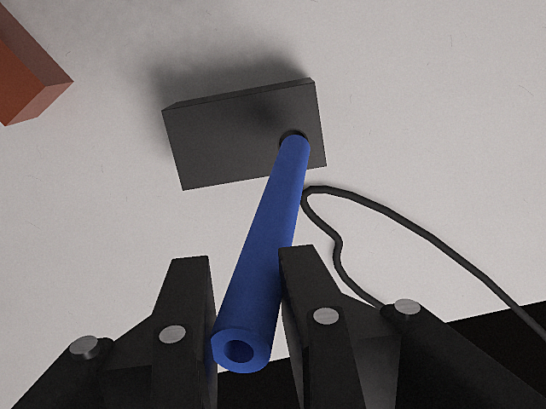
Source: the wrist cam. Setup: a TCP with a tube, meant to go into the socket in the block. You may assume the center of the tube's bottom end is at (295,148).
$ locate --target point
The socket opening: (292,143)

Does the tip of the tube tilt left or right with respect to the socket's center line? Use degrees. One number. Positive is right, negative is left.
+7
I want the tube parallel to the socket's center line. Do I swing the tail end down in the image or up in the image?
Up
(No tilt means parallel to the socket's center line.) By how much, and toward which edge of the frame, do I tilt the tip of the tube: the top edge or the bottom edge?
7° toward the bottom edge
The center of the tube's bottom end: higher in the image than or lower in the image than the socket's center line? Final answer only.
Higher
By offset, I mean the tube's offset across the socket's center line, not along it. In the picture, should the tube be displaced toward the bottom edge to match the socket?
Yes
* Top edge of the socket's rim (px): (293,130)
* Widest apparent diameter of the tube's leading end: 29 px
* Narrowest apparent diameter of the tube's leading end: 27 px
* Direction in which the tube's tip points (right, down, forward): [0.14, -0.46, 0.88]
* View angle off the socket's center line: 12°
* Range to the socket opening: 22.2 cm
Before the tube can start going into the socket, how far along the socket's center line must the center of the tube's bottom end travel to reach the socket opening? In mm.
Hard to tell from nearly end-on: probably 3 to 27 mm. A look from the side would help.
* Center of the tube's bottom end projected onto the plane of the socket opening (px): (293,139)
